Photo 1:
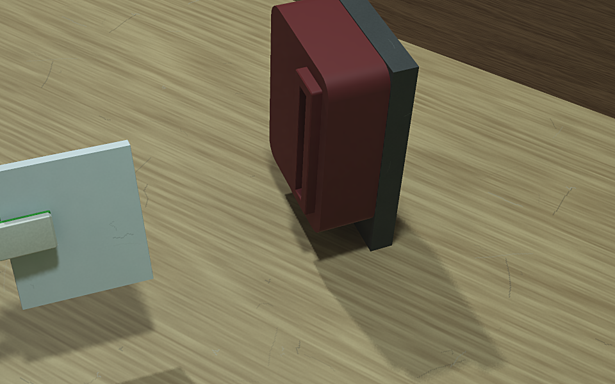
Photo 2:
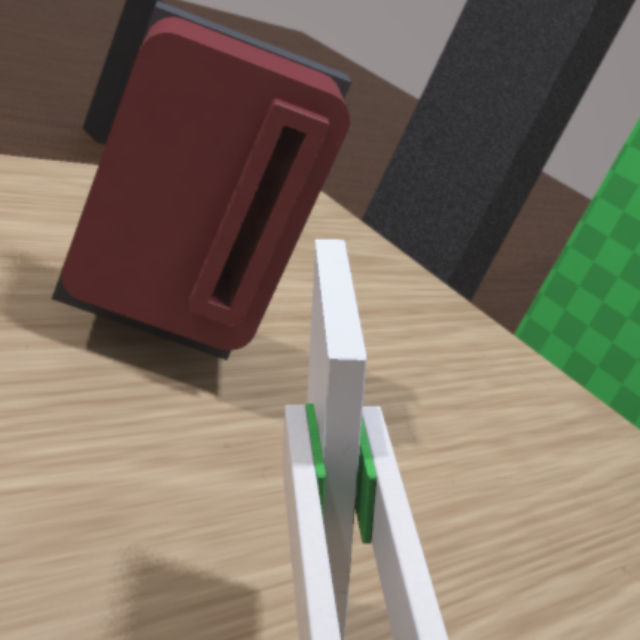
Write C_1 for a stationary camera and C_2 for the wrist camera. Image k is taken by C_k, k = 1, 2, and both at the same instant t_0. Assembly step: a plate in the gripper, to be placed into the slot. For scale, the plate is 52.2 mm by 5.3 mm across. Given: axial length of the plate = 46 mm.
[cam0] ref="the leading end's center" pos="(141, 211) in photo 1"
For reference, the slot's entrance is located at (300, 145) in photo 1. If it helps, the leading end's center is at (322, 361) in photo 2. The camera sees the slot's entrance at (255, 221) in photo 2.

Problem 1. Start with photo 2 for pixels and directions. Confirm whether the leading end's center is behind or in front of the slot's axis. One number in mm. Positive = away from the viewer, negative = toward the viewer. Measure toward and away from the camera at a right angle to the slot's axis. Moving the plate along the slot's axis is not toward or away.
+6.2
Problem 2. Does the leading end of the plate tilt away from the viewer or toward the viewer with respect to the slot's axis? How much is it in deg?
away, 1.2°
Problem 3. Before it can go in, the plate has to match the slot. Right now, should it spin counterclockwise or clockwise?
clockwise
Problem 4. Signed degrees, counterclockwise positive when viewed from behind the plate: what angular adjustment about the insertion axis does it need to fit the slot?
-20.6
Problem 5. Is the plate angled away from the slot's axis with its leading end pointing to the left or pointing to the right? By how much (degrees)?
right, 2.2°
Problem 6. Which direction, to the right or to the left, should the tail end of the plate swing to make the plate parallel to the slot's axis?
right
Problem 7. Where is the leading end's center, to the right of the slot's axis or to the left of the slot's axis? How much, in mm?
right, 11.1 mm
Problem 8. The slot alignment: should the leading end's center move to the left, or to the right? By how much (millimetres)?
left, 11.1 mm
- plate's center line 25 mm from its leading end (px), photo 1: (69, 226)
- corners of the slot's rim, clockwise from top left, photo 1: (299, 86), (305, 96), (300, 200), (295, 189)
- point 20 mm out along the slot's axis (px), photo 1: (250, 157)
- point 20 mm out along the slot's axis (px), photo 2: (257, 251)
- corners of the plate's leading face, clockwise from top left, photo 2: (315, 238), (343, 239), (329, 473), (303, 471)
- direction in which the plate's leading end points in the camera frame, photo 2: [0.07, -0.36, 0.93]
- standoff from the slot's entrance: 65.0 mm
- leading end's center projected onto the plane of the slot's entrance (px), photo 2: (300, 237)
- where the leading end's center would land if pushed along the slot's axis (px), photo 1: (313, 167)
